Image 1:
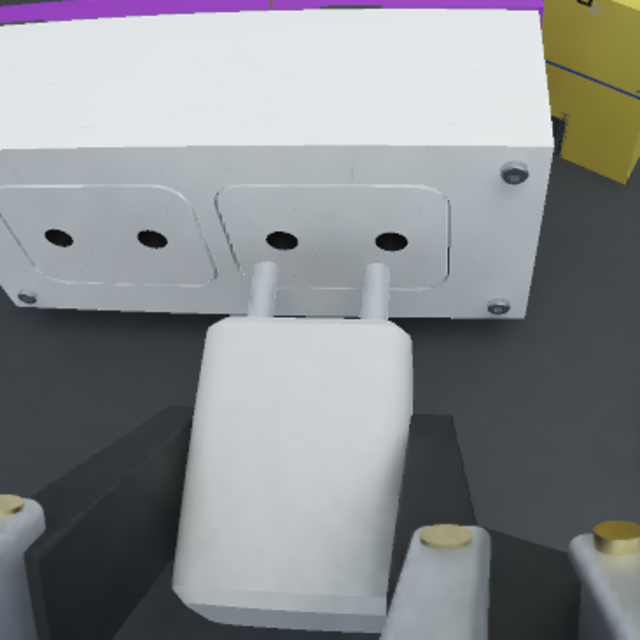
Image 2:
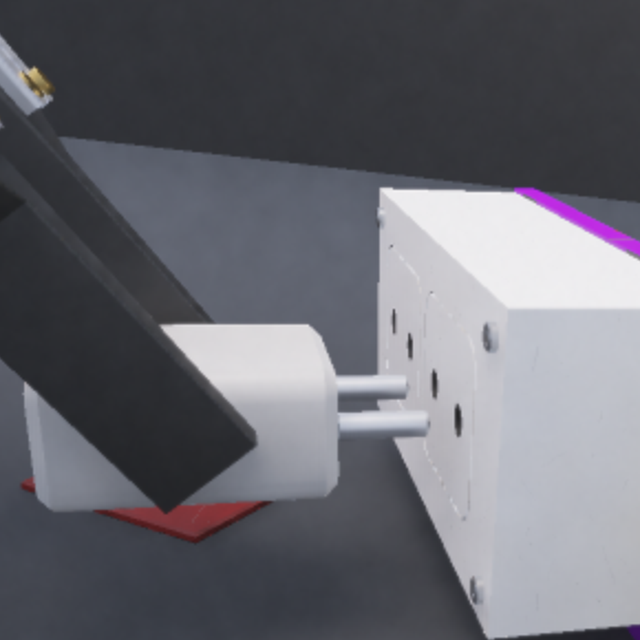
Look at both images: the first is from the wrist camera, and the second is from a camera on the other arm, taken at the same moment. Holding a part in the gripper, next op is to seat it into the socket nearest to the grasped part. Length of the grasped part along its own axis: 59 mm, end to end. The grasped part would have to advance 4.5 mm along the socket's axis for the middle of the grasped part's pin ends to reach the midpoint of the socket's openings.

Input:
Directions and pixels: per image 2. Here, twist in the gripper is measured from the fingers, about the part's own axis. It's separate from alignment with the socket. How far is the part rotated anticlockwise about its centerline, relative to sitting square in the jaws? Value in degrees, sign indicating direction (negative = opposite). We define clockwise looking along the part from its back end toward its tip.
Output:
0
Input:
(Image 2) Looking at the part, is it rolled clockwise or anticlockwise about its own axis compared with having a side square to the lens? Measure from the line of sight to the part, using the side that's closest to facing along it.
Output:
Clockwise
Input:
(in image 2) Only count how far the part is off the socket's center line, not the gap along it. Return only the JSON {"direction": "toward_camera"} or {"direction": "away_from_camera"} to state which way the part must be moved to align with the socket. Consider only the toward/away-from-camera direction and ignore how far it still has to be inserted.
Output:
{"direction": "toward_camera"}
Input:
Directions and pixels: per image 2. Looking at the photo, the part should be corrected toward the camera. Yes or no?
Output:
Yes
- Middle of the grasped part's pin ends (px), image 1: [321, 267]
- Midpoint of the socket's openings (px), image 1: [336, 241]
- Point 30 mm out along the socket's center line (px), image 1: [322, 402]
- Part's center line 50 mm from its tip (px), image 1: [297, 560]
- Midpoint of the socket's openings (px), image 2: [445, 401]
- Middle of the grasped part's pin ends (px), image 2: [417, 404]
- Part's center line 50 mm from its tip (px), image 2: [104, 413]
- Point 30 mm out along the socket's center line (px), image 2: [264, 406]
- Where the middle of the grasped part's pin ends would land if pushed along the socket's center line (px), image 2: [442, 403]
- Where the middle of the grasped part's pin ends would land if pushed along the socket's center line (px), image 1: [323, 245]
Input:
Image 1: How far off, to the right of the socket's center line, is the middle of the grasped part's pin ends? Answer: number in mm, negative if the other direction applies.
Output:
-2
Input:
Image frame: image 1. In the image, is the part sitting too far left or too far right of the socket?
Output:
Left
